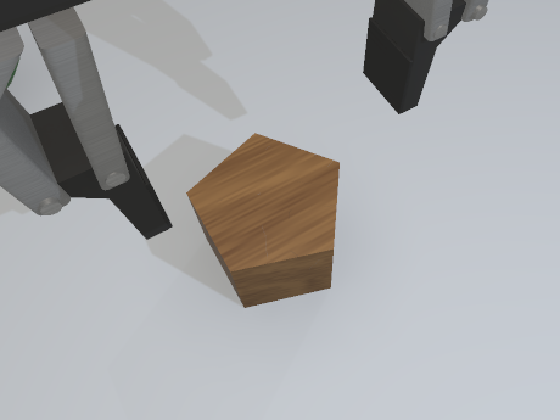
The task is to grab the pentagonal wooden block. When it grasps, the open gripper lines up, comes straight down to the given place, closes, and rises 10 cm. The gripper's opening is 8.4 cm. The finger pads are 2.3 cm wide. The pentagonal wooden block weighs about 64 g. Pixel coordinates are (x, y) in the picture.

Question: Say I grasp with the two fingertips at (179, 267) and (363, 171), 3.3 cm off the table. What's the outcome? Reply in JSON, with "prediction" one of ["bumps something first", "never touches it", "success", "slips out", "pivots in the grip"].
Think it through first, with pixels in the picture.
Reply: Way in: clear.
The fingers overlap it by 1.0 cm from their tips.
Width at the pads: 5.8 cm
Once gripped, the pads press on it head-on.
Weight: about 64 g
Center of mass: (273, 223), 0.4 cm horizontally from the middle of where it's gripped
The pads can hold that.
Answer: {"prediction": "success"}
